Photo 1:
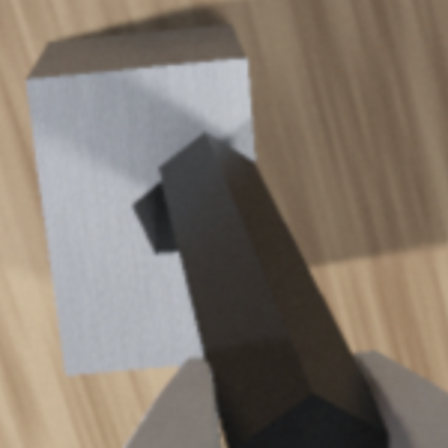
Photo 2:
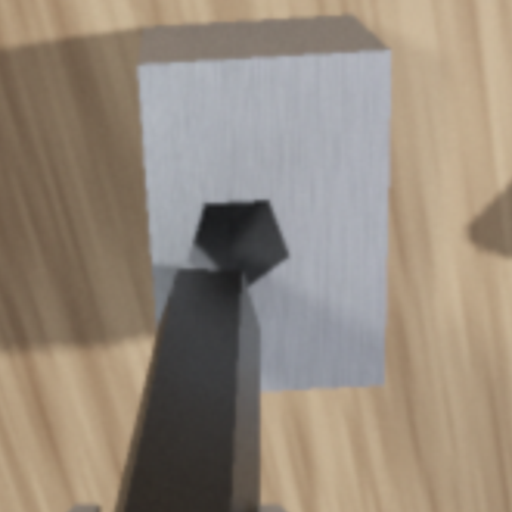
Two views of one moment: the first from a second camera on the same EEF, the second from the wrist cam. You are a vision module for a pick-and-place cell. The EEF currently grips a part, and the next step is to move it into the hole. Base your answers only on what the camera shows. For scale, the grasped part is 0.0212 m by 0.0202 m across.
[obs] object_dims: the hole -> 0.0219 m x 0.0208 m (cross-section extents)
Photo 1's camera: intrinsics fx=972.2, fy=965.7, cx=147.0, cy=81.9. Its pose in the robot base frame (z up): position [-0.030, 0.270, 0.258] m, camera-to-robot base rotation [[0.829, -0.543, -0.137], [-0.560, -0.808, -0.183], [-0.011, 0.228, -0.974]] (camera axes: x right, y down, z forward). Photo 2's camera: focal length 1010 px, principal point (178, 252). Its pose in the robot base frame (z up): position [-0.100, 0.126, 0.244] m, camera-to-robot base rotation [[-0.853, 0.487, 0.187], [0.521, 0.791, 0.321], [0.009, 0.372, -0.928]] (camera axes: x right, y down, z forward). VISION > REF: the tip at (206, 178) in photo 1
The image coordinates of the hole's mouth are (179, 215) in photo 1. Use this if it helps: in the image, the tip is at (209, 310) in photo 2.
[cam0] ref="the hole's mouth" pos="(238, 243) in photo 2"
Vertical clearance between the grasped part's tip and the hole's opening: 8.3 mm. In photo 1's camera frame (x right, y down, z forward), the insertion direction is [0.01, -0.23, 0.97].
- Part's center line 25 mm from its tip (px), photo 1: (223, 225)
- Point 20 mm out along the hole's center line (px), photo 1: (181, 249)
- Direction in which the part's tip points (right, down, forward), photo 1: [-0.08, -0.28, 0.96]
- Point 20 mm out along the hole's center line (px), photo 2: (244, 281)
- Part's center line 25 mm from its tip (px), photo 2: (203, 361)
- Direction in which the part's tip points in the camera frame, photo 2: [0.08, -0.32, 0.94]
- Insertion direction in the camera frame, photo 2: [-0.01, -0.37, 0.93]
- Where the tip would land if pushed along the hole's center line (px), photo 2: (208, 294)
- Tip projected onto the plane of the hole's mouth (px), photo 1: (204, 166)
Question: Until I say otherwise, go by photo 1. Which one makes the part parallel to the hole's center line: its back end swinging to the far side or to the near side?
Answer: Near side
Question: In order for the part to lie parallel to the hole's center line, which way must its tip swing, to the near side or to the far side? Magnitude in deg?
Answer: 3.4 degrees to the far side
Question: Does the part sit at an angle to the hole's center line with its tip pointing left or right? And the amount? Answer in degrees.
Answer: 4.6 degrees left
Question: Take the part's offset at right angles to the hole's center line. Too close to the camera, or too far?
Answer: Too close.
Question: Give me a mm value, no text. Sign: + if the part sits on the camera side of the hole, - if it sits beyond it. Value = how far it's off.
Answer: 11.1
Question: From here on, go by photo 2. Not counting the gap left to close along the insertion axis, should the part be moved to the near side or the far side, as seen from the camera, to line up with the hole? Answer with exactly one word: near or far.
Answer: near
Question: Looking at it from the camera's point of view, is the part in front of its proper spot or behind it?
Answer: behind
